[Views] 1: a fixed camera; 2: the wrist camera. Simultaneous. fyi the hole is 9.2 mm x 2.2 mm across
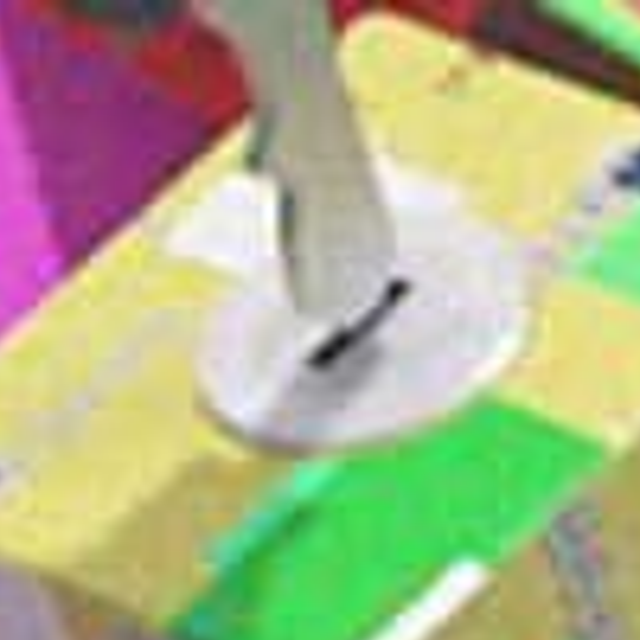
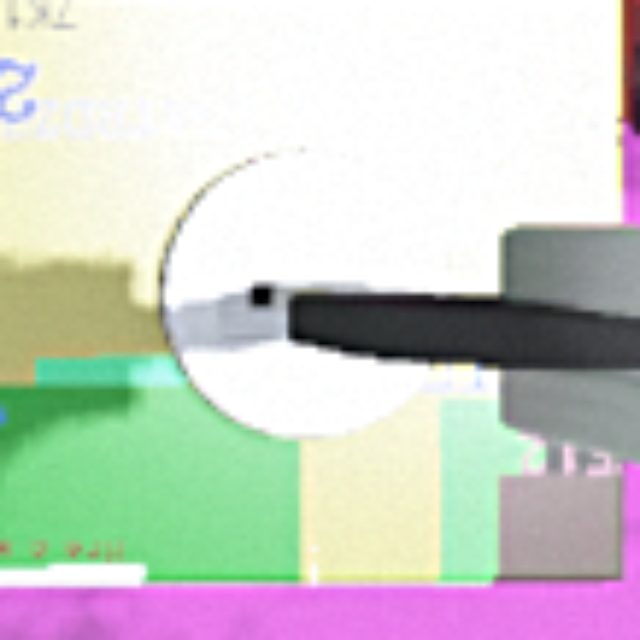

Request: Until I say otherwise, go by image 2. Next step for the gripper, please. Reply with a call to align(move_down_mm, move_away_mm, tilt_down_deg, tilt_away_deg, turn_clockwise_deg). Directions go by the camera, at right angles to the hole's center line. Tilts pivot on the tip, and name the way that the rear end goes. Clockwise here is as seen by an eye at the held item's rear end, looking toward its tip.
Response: align(0.0, 0.1, 0, 0, 0)
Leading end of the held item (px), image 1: (355, 313)
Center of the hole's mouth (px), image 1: (360, 323)
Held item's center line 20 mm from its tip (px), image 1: (276, 81)
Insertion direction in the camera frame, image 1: [0.36, 0.63, 0.69]
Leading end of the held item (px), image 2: (311, 294)
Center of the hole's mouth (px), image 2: (309, 294)
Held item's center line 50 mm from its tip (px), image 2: (590, 332)
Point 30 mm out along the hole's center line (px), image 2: (452, 314)
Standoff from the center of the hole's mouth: 0.9 mm
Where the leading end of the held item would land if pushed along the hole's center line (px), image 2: (308, 294)
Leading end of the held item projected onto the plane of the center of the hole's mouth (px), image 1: (359, 323)
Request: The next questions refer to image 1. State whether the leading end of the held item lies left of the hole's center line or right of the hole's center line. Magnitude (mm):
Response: Left, 0.1 mm
